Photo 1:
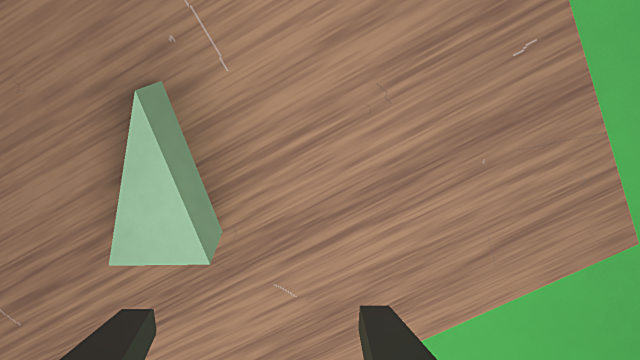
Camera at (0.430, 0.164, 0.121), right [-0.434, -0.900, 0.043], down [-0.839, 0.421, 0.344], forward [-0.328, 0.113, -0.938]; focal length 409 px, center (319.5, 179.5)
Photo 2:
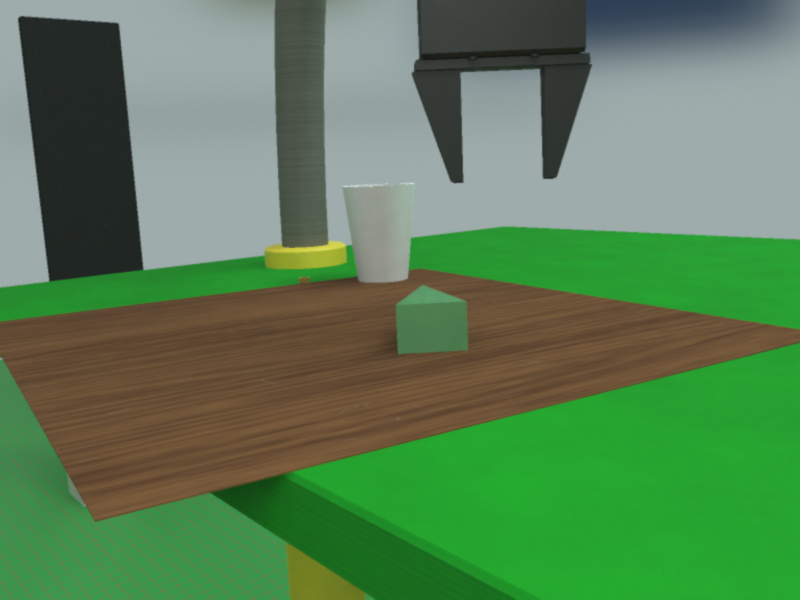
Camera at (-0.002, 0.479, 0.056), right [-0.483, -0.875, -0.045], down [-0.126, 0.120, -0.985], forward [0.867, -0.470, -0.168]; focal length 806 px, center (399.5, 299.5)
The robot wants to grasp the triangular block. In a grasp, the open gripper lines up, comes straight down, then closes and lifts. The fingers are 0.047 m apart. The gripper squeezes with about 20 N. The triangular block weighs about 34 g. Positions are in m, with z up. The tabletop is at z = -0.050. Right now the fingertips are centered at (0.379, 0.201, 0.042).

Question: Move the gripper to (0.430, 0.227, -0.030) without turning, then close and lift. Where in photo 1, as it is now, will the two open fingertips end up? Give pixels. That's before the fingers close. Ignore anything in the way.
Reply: (82, 110) and (213, 111)

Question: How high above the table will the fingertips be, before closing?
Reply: 0.020 m

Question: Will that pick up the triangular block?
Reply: Yes
